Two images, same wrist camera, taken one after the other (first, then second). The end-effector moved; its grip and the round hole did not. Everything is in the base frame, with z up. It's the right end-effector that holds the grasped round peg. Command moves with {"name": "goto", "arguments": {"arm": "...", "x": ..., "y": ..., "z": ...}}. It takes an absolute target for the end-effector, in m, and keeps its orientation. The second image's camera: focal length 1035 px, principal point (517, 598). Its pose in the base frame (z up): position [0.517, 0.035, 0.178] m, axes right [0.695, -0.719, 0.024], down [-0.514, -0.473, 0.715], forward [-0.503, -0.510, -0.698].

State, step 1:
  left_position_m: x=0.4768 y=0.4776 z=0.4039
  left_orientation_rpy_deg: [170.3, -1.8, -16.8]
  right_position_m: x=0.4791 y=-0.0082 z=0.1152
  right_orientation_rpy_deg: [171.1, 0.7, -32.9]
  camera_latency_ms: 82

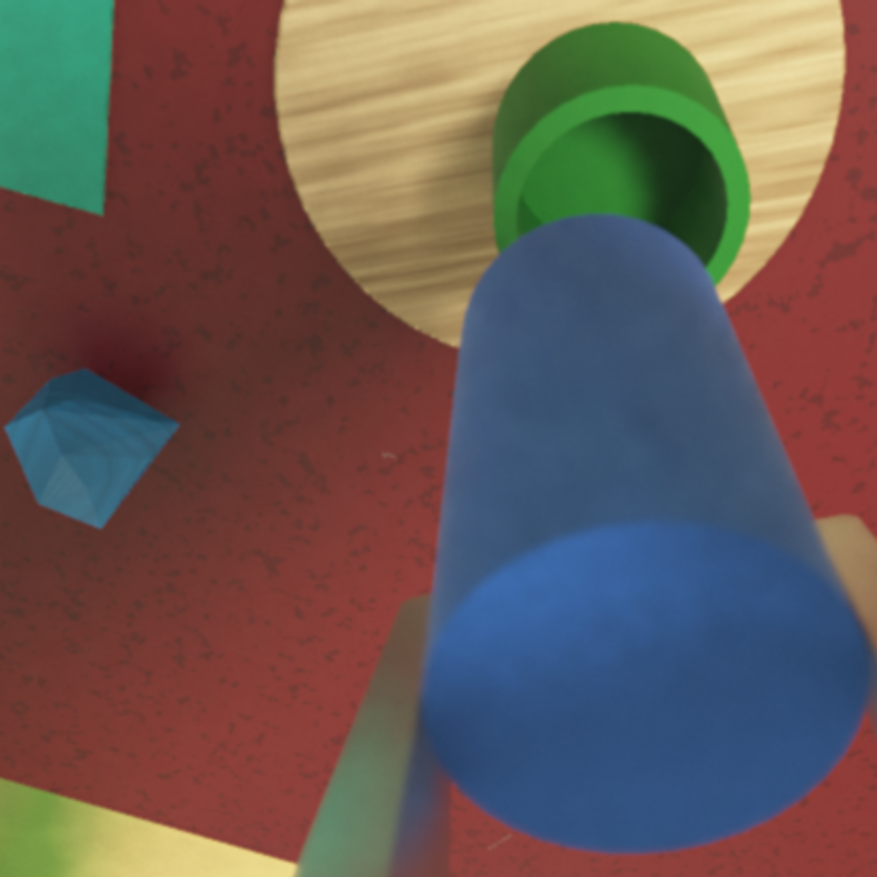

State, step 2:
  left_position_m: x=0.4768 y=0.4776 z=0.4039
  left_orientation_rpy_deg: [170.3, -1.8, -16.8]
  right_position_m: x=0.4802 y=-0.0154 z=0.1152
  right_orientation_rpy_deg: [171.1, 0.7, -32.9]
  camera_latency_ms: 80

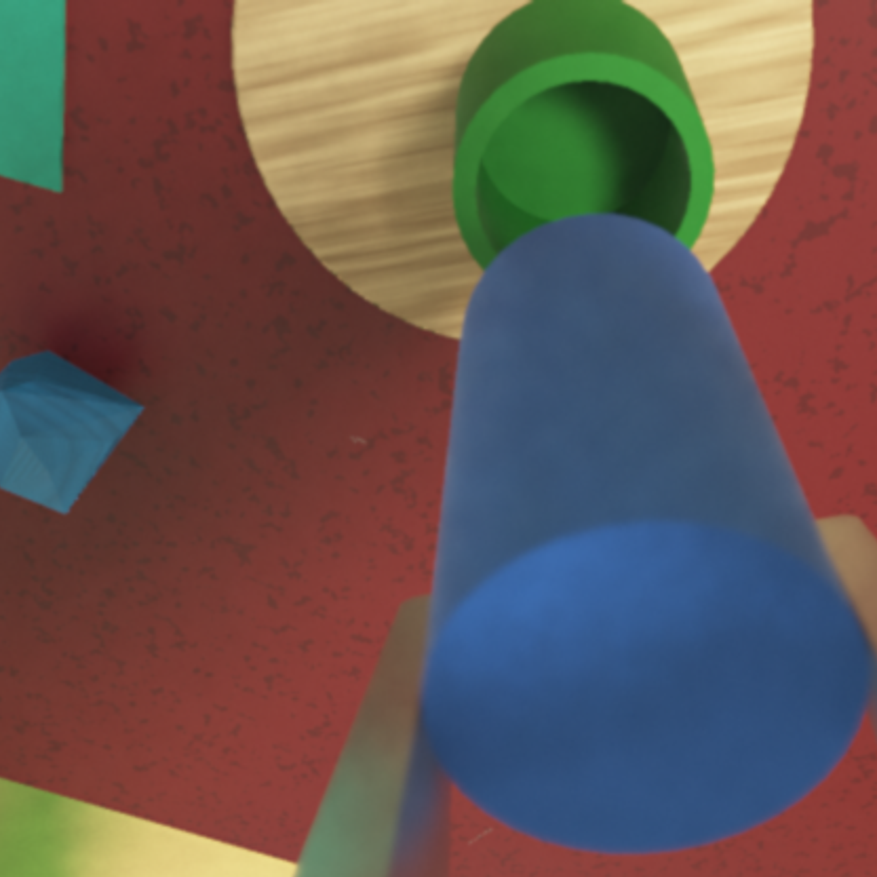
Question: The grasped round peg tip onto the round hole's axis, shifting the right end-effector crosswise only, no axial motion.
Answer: {"name": "goto", "arguments": {"arm": "right", "x": 0.4816, "y": -0.0165, "z": 0.1152}}

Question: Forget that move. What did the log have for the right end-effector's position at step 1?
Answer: x=0.4791 y=-0.0082 z=0.1152

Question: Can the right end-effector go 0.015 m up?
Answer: {"name": "goto", "arguments": {"arm": "right", "x": 0.4802, "y": -0.0154, "z": 0.1302}}
